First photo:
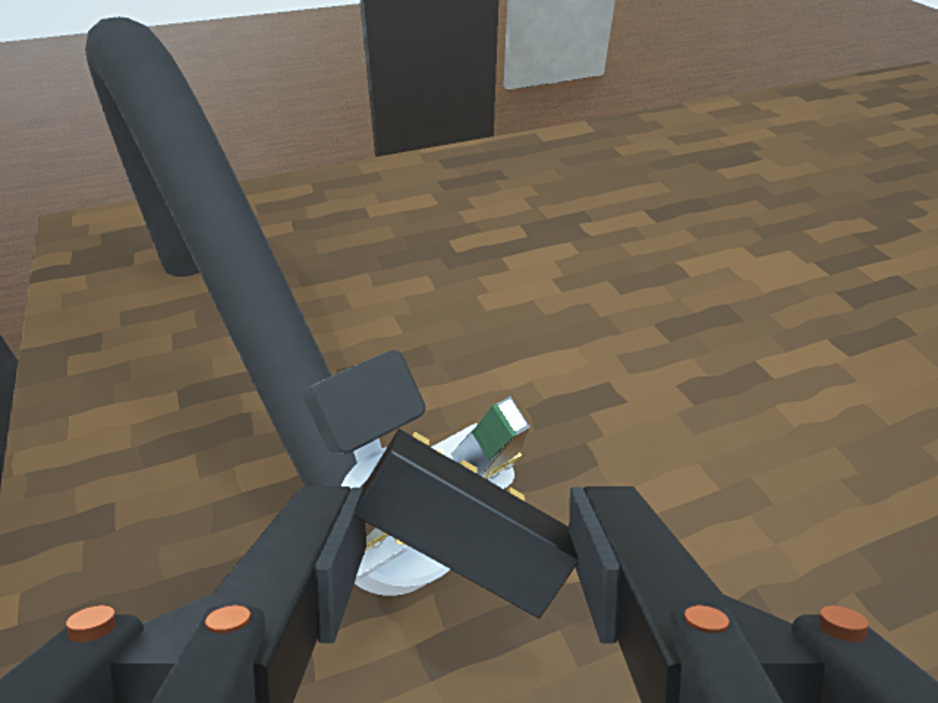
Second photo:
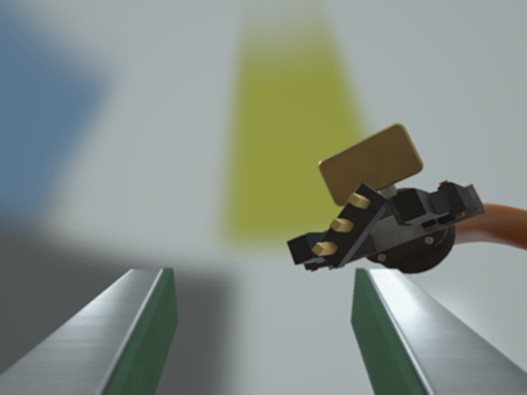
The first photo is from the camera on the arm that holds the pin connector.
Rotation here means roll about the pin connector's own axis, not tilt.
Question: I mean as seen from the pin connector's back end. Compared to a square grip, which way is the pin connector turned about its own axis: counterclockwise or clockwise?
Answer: clockwise
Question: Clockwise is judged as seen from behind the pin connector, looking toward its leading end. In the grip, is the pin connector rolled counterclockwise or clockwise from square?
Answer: clockwise
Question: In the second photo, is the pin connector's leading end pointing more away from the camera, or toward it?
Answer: toward
